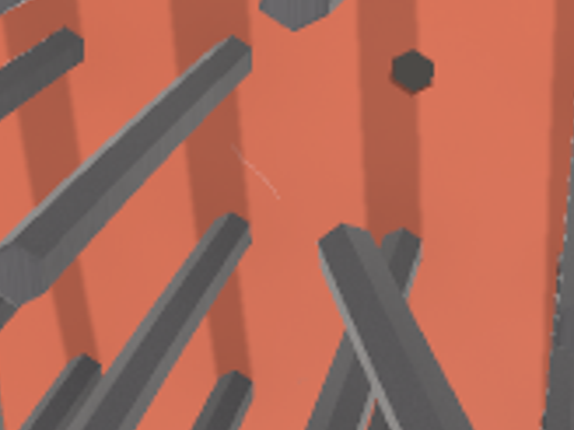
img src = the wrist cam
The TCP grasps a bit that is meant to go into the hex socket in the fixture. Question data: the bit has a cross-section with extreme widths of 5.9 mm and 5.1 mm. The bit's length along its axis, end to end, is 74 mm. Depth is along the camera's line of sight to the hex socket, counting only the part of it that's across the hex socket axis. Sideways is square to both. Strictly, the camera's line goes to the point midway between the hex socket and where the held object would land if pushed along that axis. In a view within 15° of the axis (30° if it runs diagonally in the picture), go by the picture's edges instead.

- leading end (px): [343, 247]
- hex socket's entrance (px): [412, 72]
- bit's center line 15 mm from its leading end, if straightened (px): [310, 317]
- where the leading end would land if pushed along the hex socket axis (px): [409, 113]
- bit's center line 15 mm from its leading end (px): [381, 326]
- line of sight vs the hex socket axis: 18°
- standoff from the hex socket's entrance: 43.3 mm

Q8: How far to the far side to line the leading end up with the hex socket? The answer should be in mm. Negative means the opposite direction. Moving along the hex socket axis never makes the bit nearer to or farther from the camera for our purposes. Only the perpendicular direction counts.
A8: -5.0

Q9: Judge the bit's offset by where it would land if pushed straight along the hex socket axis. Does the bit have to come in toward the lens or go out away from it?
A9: in
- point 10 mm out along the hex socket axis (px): [399, 94]

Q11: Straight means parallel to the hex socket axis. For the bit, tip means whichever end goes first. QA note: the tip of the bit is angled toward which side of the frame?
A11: Left

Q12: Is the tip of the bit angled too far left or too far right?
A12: Too far left
